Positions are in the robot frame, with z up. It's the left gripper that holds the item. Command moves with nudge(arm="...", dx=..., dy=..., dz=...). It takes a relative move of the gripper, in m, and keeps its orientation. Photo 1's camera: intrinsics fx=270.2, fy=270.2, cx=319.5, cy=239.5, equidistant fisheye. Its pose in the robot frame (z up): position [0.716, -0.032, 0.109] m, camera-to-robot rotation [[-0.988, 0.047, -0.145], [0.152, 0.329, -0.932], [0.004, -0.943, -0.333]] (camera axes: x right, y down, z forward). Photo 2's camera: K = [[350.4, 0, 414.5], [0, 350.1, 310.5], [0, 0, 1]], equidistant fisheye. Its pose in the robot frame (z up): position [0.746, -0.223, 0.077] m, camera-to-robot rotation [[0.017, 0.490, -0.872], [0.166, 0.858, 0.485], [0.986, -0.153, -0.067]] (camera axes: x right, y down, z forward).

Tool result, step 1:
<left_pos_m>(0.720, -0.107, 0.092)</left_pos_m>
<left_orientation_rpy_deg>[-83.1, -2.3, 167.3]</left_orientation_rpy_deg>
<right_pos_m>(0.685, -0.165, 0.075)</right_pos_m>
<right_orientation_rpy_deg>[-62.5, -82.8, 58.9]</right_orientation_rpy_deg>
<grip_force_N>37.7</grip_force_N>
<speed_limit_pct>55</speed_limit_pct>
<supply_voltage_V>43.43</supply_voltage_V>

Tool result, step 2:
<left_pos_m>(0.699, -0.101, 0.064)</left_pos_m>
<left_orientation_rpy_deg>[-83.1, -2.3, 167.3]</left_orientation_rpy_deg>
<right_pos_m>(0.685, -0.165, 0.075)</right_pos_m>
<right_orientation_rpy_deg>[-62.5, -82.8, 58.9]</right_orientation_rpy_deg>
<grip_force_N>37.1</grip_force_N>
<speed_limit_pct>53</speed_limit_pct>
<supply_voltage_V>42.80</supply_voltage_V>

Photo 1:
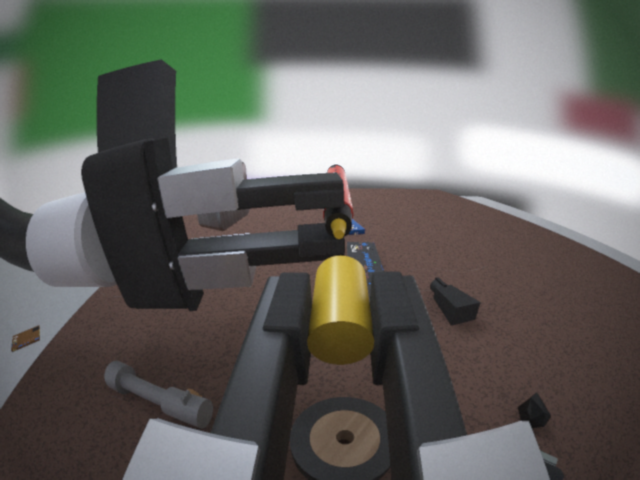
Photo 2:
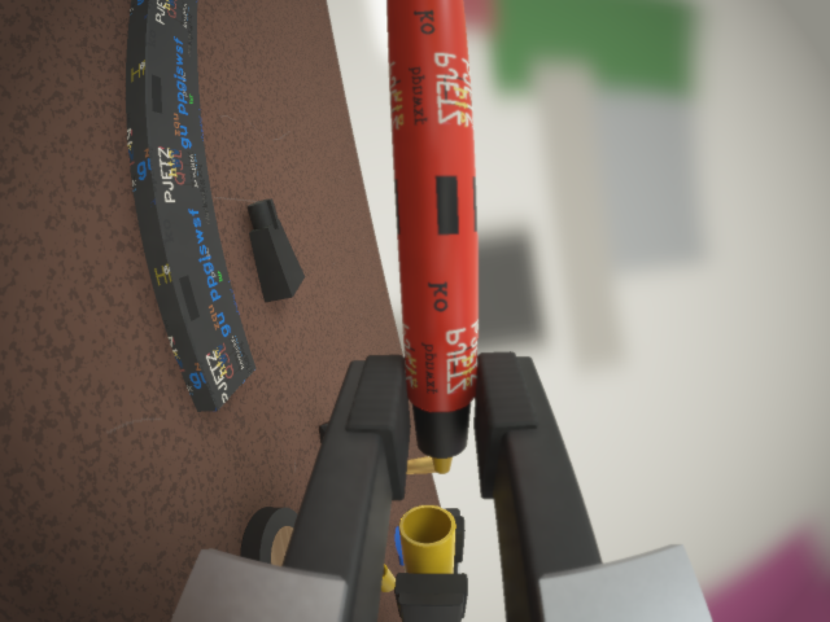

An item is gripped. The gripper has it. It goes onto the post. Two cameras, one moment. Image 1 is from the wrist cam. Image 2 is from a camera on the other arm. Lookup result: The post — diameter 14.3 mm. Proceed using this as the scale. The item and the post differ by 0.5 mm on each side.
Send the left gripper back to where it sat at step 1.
nudge(arm="left", dx=0.021, dy=-0.006, dz=0.028)
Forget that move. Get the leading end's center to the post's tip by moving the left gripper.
nudge(arm="left", dx=-0.005, dy=-0.025, dz=0.008)
